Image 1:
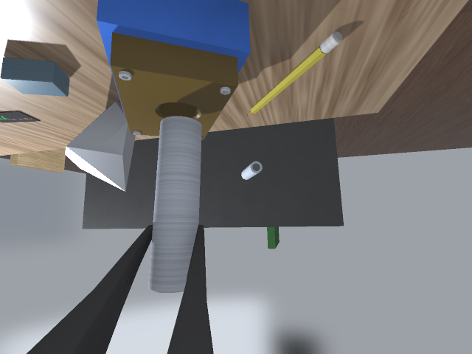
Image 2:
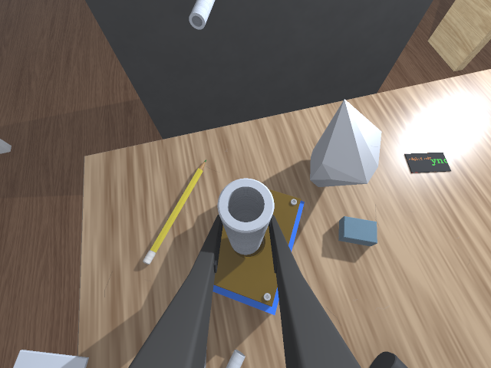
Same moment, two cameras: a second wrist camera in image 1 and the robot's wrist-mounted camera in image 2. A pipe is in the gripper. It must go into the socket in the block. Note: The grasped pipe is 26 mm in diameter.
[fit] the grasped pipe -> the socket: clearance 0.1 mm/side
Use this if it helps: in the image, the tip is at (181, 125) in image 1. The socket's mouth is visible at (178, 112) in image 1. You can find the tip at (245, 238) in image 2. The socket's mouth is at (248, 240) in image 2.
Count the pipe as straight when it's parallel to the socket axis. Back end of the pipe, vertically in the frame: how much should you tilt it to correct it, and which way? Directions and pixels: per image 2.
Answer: 3°, up
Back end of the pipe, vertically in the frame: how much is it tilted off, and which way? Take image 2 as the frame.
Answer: 3°, down
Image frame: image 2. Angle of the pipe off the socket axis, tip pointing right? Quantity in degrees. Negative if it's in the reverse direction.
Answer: -1
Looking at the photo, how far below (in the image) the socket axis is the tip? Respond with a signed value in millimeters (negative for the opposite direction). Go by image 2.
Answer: 0.0
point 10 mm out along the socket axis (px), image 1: (178, 127)
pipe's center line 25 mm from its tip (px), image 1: (179, 162)
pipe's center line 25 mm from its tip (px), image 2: (245, 232)
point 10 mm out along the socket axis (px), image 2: (248, 238)
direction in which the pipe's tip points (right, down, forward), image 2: [0.00, 0.37, 0.93]
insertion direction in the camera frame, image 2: [0.02, 0.42, 0.91]
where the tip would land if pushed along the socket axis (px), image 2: (245, 240)
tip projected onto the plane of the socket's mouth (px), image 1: (181, 112)
